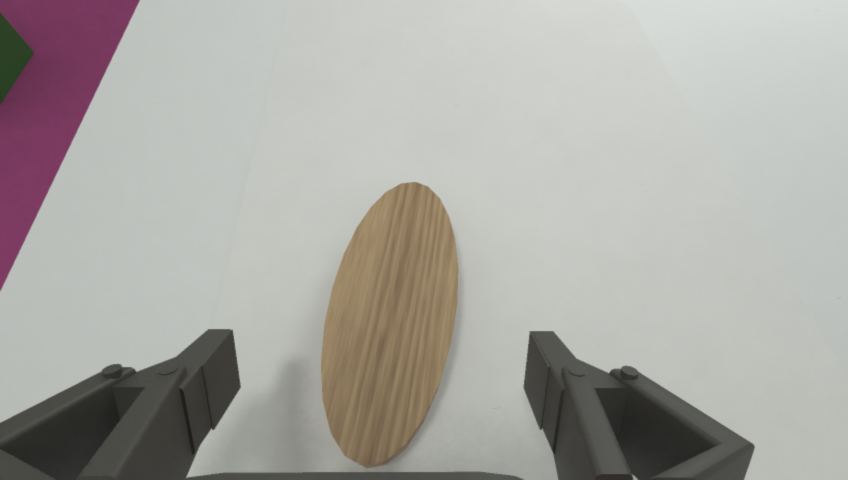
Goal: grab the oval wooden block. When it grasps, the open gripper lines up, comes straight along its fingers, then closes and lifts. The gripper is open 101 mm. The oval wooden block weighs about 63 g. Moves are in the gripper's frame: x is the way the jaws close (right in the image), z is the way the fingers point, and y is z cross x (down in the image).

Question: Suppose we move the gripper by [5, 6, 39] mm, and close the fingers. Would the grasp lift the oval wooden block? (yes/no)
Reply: yes
